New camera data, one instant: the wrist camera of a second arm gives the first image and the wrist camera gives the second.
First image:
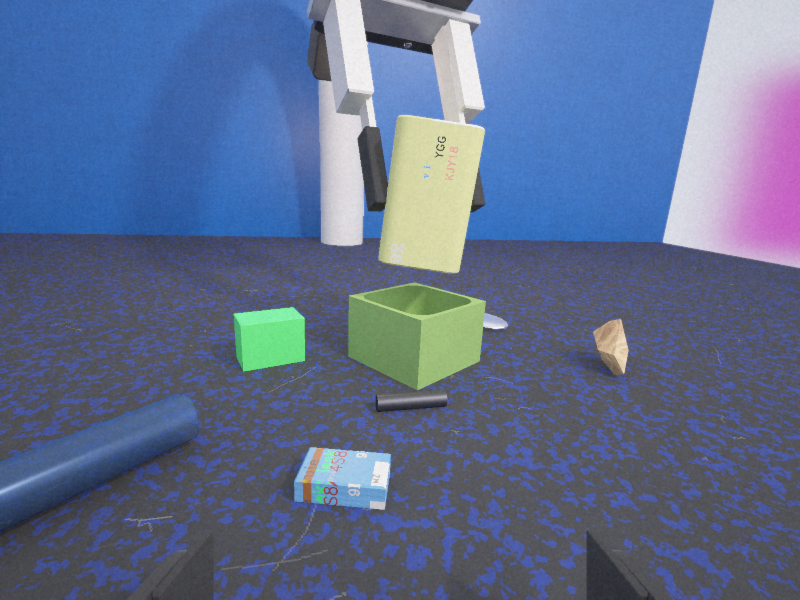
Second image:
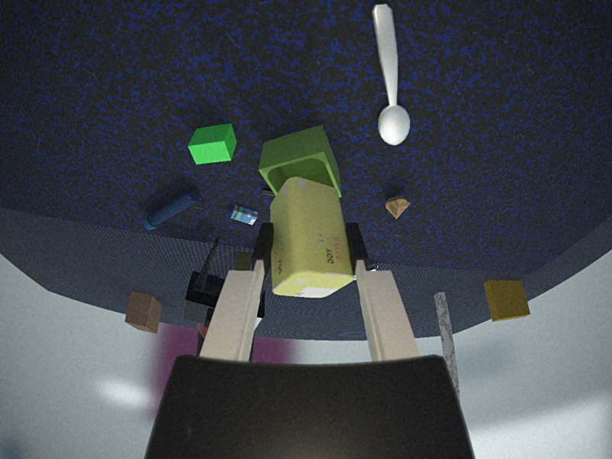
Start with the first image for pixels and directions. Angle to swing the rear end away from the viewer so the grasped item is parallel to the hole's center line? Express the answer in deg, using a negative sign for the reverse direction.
-1
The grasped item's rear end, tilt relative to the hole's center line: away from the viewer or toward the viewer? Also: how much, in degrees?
away, 1°
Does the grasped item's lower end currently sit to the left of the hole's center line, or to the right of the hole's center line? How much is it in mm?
left, 0.7 mm
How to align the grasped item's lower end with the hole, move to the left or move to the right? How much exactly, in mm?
right, 0.7 mm
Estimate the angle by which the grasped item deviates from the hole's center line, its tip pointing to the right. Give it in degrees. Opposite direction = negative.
-6
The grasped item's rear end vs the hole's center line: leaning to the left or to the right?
right
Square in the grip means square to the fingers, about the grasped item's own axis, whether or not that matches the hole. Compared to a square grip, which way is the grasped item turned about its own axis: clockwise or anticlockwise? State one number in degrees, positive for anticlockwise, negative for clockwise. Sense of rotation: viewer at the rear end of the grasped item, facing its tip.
-29
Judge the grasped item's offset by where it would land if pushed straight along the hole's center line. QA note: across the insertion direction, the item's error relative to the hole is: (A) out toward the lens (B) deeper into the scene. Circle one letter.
B
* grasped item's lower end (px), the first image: (418, 262)
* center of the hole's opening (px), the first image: (417, 298)
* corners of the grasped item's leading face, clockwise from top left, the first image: (384, 251), (452, 261), (458, 274), (378, 262)
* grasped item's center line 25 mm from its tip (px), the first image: (425, 215)
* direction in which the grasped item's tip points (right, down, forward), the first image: [-0.14, 0.96, 0.26]
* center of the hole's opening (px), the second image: (302, 183)
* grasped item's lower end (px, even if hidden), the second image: (303, 199)
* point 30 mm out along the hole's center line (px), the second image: (301, 213)
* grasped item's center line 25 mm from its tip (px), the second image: (306, 226)
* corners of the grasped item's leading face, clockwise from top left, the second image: (290, 174), (340, 189), (313, 218), (268, 208)
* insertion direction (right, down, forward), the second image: [0.00, -0.83, 0.55]
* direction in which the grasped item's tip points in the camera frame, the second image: [-0.10, -0.85, 0.52]
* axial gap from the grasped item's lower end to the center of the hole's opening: 19.5 mm
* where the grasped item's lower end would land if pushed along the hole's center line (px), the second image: (303, 180)
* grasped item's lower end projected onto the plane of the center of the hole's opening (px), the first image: (416, 296)
